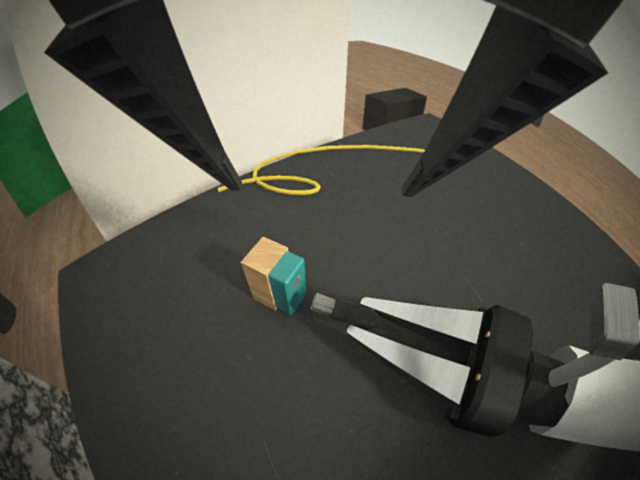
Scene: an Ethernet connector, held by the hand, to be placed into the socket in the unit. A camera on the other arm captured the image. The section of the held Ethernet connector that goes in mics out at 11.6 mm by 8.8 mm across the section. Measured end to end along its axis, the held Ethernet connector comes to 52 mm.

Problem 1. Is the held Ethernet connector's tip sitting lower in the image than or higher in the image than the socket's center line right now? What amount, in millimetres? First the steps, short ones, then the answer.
Tip at (313, 301), socket at (296, 282)
Gap along the axis ≈ 19.4 mm
Pushed straight in, it lands at (291, 290)
Its miss has a component of 9.3 px down in the image
Scale that way ≈ 1.31 px/mm
Offset = 9.3 / 1.31 = 7.1 mm
Answer: 7.1 mm lower

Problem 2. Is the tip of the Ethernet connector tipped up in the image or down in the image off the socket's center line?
down

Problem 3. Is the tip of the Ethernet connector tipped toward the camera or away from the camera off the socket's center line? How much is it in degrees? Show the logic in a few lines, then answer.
If it were straight, the Ethernet connector would be seen about 76° from end-on
It's seen about 97° from end-on
Its rear end leans 97 - 76 = 21° away from the camera, so its tip points toward the camera
Answer: 21 degrees toward

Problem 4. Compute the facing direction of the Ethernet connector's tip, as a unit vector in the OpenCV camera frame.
[-0.93, -0.36, -0.07]

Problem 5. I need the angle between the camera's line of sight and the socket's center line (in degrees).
71

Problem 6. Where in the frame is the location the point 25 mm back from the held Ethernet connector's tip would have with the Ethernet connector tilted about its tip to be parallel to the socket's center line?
(344, 315)

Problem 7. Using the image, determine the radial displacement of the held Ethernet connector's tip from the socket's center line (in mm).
7.9
